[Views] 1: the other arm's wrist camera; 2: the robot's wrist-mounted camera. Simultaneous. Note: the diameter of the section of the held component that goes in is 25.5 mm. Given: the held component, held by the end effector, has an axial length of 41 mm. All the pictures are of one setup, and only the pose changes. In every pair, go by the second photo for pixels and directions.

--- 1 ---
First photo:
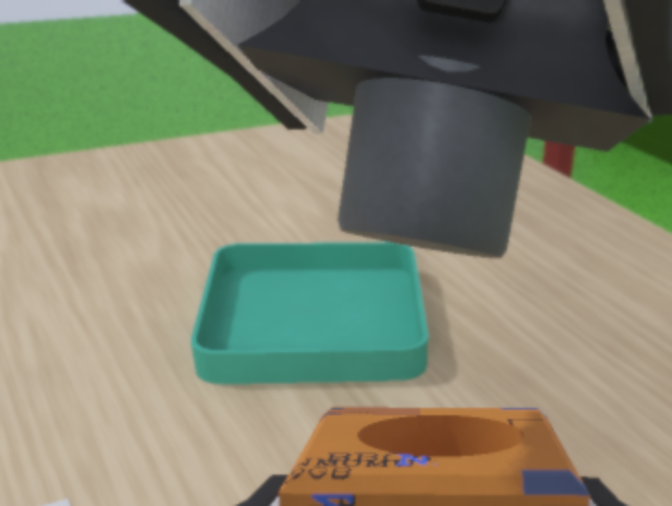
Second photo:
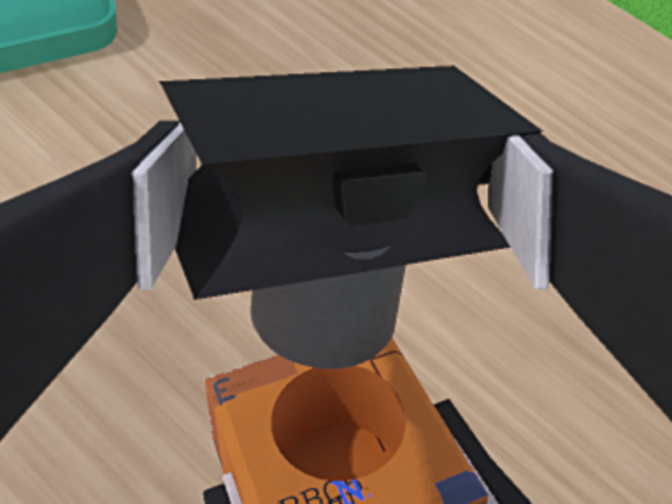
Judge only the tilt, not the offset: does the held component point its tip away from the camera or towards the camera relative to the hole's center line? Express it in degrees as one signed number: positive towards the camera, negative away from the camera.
8
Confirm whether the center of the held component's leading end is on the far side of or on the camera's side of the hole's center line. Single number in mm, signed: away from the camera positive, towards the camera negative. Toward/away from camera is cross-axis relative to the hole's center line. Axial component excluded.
-2
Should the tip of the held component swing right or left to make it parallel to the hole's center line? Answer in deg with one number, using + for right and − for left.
7
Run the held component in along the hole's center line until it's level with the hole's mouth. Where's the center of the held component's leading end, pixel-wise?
(324, 426)

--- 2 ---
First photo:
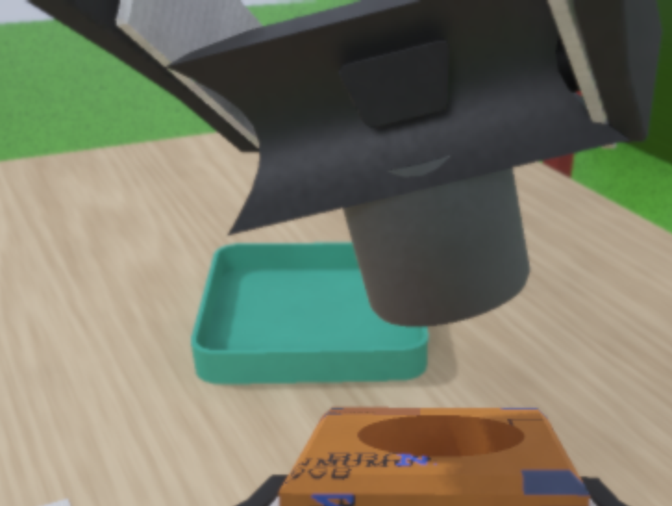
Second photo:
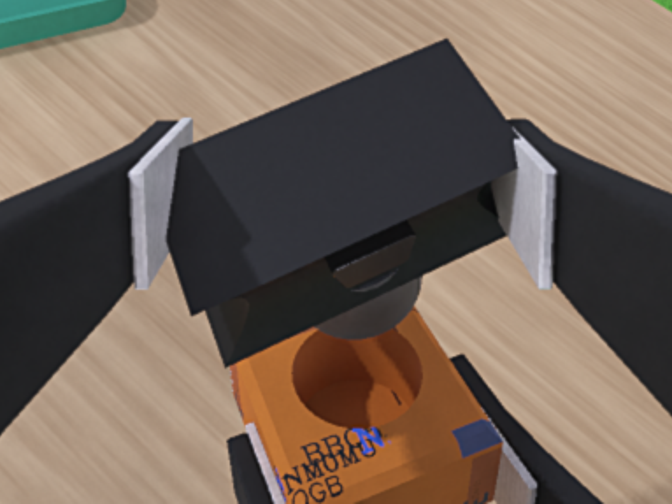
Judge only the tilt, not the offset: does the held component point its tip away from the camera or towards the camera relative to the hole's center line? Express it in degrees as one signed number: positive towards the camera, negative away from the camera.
-21
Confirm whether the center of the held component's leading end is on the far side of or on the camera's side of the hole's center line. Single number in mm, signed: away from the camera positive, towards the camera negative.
4
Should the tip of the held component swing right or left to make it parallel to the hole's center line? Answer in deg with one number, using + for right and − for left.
-5
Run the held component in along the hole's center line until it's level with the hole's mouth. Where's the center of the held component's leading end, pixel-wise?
(355, 353)

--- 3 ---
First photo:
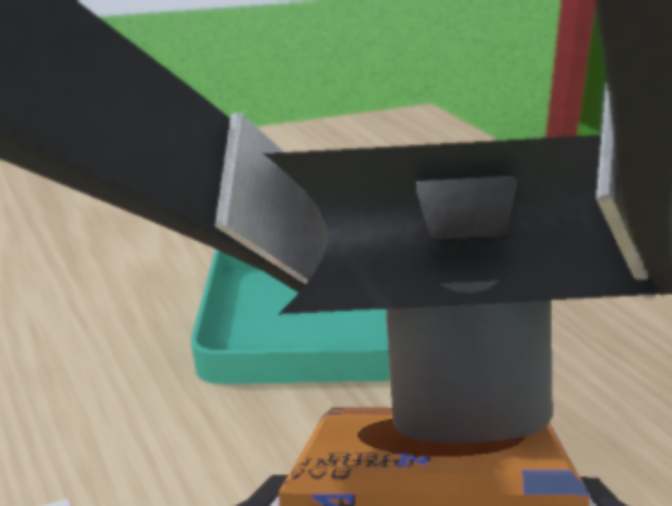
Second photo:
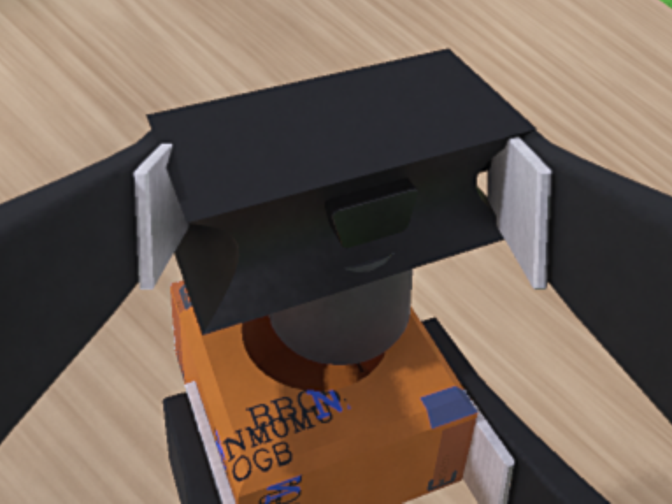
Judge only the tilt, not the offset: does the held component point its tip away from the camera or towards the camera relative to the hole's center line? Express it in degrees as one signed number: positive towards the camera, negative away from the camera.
0
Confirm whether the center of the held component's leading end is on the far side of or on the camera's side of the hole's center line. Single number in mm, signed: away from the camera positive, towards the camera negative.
3
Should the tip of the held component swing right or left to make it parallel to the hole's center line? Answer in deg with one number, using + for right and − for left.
-4
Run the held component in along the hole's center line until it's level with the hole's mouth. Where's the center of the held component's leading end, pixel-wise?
(339, 314)

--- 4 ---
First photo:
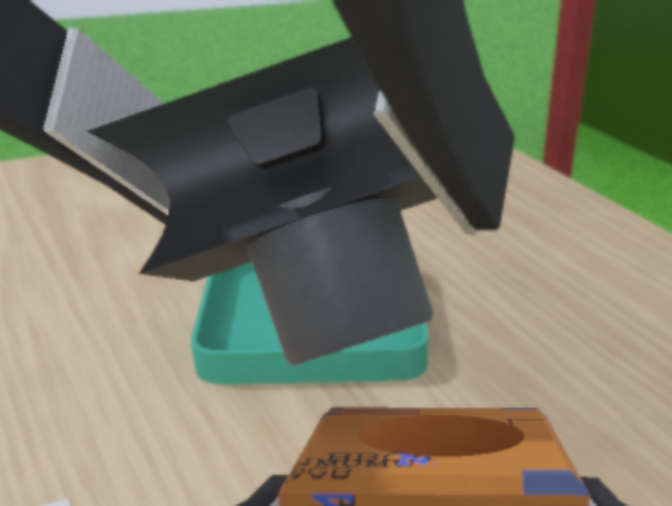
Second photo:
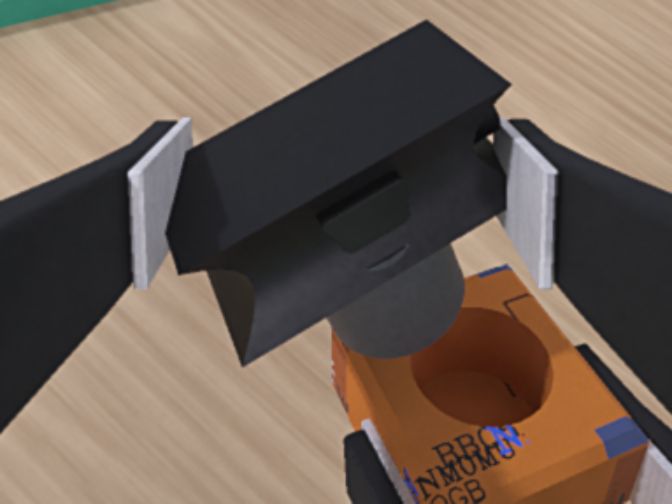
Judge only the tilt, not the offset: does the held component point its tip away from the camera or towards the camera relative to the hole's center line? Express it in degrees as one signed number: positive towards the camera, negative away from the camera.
-5
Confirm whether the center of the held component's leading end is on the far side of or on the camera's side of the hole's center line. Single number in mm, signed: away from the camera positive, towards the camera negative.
1
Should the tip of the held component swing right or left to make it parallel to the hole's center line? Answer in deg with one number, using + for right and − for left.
-19
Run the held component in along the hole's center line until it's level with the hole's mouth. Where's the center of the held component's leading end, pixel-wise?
(395, 346)
